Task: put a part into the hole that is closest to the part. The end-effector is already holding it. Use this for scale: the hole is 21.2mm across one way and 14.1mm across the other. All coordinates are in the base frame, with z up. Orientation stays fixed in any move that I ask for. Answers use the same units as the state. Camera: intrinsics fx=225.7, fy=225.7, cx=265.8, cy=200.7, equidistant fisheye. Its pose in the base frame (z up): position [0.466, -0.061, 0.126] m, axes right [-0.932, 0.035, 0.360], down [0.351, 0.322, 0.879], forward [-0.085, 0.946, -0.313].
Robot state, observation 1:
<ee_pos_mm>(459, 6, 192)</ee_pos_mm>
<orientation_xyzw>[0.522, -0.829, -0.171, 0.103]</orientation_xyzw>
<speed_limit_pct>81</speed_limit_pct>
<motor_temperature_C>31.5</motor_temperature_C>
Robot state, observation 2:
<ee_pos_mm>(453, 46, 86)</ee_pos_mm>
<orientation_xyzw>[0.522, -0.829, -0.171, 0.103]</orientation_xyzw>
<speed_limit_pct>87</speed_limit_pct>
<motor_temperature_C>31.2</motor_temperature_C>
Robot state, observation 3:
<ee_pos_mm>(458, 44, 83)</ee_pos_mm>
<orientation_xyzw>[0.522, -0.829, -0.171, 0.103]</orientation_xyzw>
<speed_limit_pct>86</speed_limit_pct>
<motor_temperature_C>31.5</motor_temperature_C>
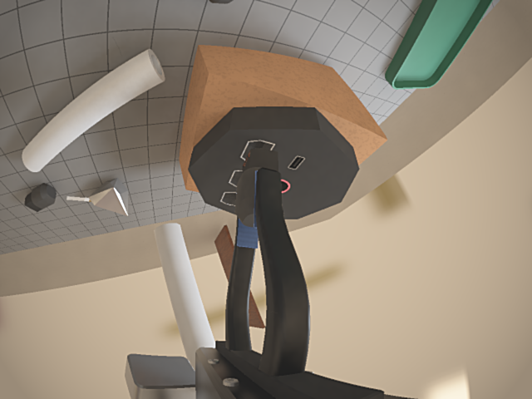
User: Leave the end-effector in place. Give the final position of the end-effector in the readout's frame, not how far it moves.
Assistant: (458, 44, 83)
